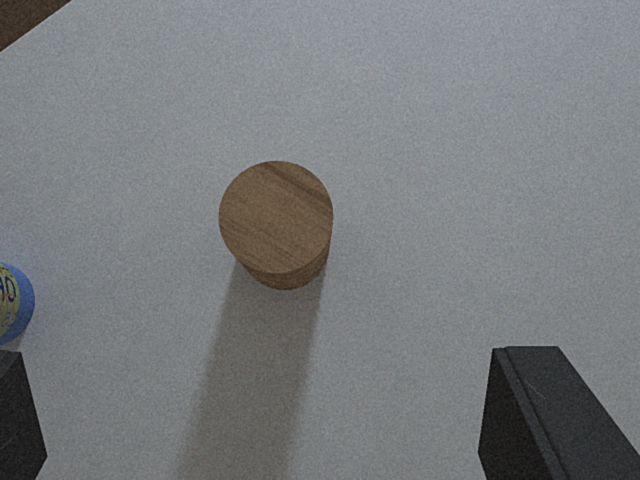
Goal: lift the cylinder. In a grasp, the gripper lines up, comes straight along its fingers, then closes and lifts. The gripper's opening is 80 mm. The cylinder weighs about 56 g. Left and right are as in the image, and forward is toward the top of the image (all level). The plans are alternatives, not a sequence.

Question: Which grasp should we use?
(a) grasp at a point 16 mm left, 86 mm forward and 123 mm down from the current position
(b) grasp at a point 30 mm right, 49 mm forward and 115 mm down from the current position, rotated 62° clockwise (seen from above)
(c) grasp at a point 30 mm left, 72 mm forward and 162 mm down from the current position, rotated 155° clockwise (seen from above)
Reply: (a)

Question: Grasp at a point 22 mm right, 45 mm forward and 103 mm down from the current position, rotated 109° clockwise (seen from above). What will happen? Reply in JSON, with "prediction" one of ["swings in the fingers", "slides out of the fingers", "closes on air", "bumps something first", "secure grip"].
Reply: {"prediction": "slides out of the fingers"}

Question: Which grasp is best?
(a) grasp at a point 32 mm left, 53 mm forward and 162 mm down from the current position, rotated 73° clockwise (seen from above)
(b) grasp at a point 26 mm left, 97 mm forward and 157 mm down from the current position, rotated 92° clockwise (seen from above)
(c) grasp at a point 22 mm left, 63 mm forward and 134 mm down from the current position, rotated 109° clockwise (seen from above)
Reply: (c)

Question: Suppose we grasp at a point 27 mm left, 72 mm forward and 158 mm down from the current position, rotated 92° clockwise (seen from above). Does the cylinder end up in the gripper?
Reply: No.
